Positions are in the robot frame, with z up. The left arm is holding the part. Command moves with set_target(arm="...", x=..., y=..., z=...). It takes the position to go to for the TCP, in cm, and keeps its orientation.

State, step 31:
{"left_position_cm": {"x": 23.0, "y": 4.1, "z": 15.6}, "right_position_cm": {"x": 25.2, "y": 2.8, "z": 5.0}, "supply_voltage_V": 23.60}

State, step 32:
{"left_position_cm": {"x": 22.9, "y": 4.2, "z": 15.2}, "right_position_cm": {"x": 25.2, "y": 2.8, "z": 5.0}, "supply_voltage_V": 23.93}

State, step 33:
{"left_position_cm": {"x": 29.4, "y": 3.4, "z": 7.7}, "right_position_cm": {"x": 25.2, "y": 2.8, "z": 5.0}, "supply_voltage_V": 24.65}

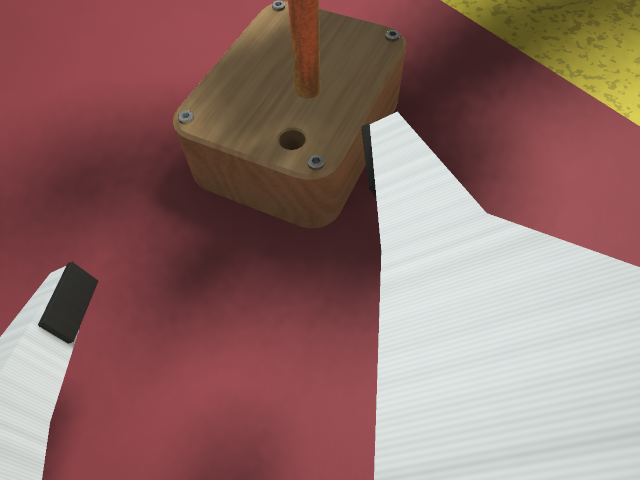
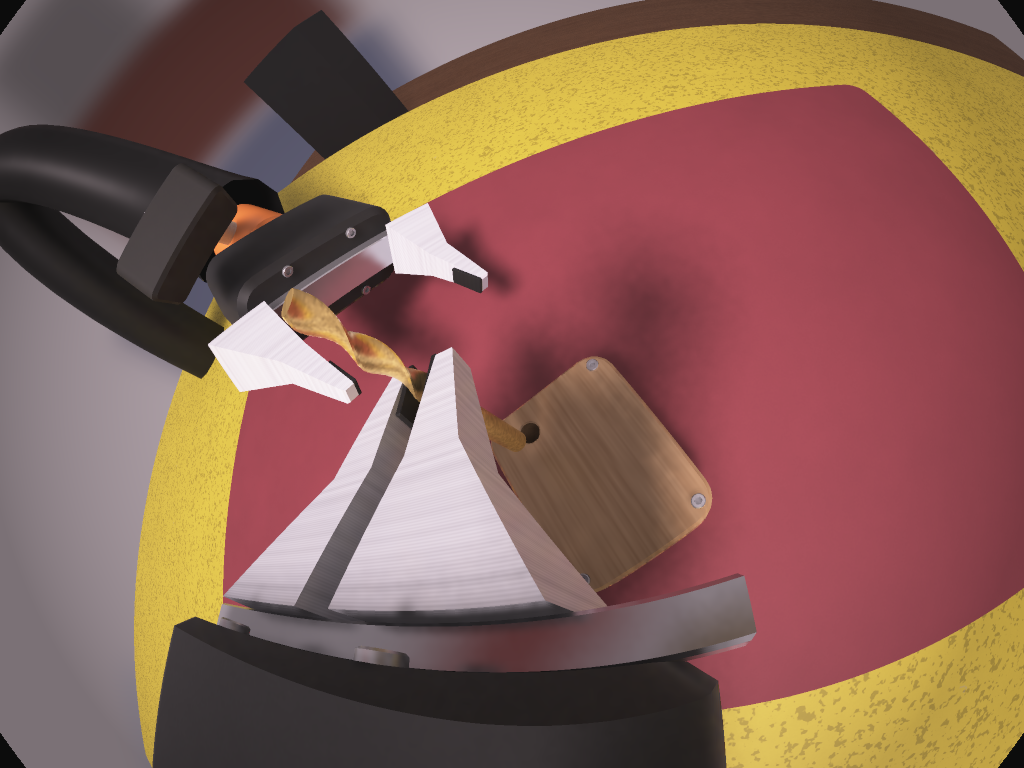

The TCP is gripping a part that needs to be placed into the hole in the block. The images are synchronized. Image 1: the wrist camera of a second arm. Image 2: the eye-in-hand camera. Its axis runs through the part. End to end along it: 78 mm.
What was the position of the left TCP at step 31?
{"x": 23.0, "y": 4.1, "z": 15.6}
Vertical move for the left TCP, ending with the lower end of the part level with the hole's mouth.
set_target(arm="left", x=29.4, y=3.4, z=6.5)
